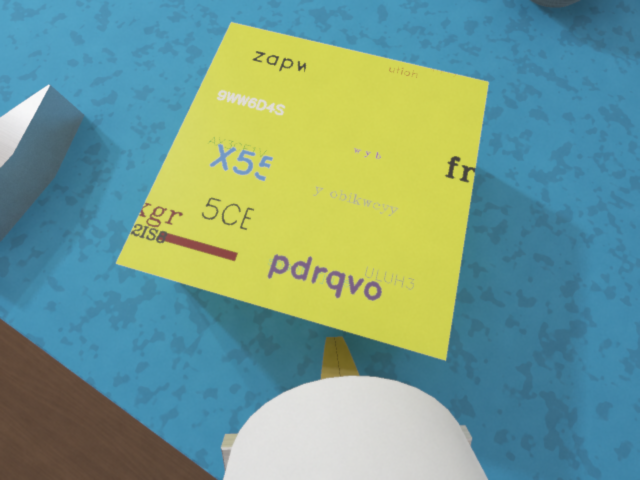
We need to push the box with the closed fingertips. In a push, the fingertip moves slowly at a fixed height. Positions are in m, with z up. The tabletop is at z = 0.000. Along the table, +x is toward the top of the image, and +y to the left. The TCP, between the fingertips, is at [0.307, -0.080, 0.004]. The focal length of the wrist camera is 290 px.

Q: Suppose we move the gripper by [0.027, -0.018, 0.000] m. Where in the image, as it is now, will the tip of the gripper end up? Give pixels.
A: [363, 295]

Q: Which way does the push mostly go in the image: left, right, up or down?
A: up

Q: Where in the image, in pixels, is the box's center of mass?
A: [320, 189]

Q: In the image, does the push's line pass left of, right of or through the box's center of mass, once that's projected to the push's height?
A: Right of it

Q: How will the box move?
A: It slides, and turns counterclockwise by about 10° (seen from above).
